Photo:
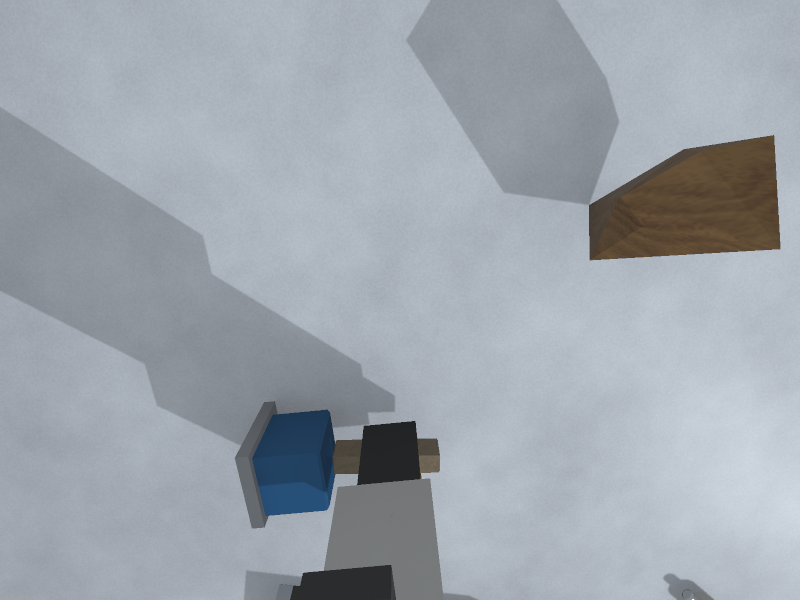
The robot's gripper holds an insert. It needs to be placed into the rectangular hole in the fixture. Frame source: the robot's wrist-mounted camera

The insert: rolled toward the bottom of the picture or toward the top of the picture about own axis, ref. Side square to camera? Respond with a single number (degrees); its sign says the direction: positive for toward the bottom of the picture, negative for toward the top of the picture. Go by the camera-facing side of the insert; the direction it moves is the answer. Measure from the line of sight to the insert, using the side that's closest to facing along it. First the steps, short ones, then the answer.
Across its tip, its midline runs from x=334, y=449 to x=335, y=464
Square to the camera, that would run from x=334, y=447 to x=334, y=466
So it's rolled about 36° toward the bottom of the picture
Answer: +36
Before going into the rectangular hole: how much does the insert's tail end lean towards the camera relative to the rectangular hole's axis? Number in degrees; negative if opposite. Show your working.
If it were straight, the insert would be seen about 80° from end-on
It's seen about 83° from end-on
Its tail end leans 83 - 80 = 3° further from the camera, so its tip points nearer to the camera
Answer: -3
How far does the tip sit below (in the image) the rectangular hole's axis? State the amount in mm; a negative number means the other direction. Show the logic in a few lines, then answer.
Tip at x=334, y=456, rectangular hole at x=330, y=456
Gap along the axis ≈ 1.7 mm
Pushed straight in, it lands at x=330, y=457
Its miss has a component of 1.0 px toward the bottom of the picture
Scale that way ≈ 2.7 px/mm
Offset = 1.0 / 2.7 = 0.4 mm
Answer: +0.4
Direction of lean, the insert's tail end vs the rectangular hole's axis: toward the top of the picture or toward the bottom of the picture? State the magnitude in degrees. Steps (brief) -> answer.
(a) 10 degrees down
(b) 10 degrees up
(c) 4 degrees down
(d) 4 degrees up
Tip at x=334, y=456
30 mm back along its center line: x=411, y=455
If it were straight, that would be at x=411, y=449
The difference has a component of 6.0 px toward the bottom of the picture
At about 2.71 px/mm, that's 6.0 / 2.71 = 2.2 mm
Its tail end leans asin(2.2 / 30) = 4° that way, so its tip points toward the top of the picture
Answer: c
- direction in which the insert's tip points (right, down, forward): [-1.00, 0.01, -0.01]
